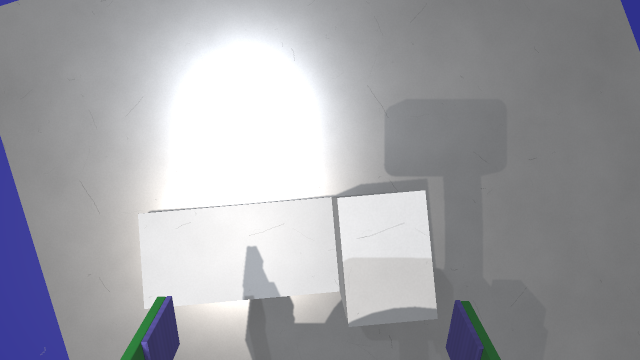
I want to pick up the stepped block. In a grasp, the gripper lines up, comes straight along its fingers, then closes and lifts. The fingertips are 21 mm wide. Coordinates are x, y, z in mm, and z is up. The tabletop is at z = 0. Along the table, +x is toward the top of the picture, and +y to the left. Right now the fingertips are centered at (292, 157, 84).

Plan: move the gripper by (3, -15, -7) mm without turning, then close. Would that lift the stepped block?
No

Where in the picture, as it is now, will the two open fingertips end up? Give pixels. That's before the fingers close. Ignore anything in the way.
(225, 305) and (483, 309)
